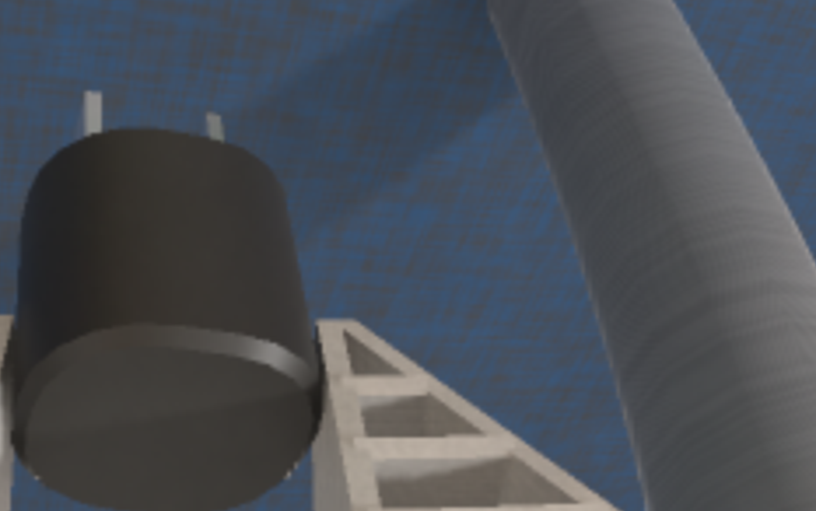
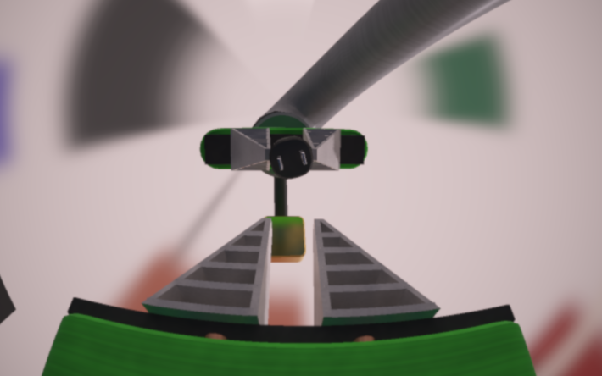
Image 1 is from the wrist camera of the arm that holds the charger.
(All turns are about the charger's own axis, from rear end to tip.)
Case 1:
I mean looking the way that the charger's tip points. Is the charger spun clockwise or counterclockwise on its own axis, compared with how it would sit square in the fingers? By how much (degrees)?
clockwise, 14°
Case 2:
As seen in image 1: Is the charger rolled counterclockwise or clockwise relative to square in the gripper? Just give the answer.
clockwise
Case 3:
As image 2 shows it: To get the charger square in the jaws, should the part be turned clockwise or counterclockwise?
clockwise
